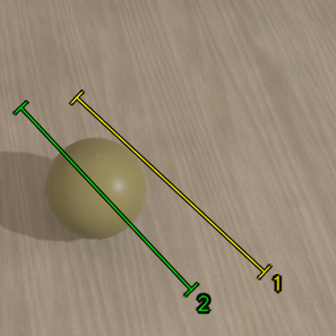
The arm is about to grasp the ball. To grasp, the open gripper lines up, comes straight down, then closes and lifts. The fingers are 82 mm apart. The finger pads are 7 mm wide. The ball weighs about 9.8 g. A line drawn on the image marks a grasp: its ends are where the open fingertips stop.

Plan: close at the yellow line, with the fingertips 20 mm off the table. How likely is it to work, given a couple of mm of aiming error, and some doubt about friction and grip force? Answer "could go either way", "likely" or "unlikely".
unlikely
